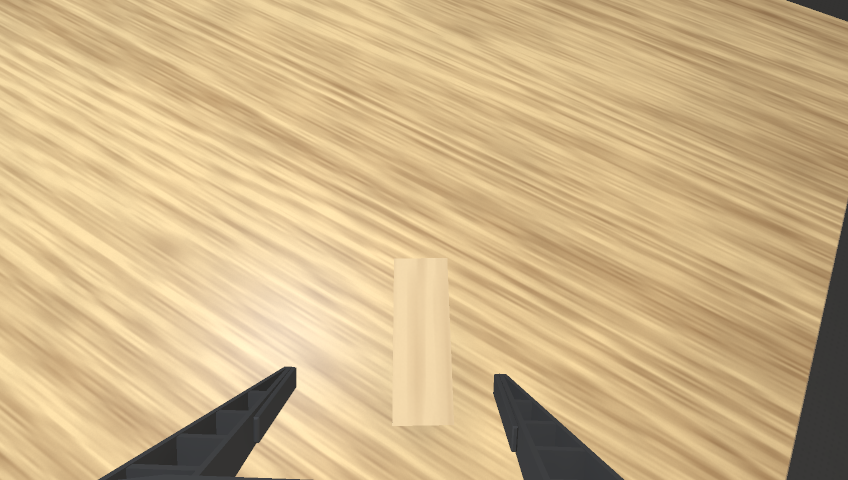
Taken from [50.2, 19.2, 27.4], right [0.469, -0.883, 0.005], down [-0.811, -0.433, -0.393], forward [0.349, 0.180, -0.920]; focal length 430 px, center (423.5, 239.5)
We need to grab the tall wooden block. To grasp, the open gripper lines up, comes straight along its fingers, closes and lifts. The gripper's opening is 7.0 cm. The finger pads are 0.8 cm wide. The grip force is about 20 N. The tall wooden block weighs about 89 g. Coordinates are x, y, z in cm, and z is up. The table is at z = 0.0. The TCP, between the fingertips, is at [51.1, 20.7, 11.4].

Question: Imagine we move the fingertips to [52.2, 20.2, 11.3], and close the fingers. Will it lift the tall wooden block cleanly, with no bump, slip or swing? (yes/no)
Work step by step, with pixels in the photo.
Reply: Open fingertips: [326, 355] and [518, 362]
Their height above the table: 11.3 cm
Way in: clear.
The fingers overlap it by 0.3 cm from their tips.
Width at the pads: 2.1 cm
Once gripped, the pads press on it head-on.
Weight: about 89 g
Center of mass: [421, 357]
The pads can hold that.
Answer: yes
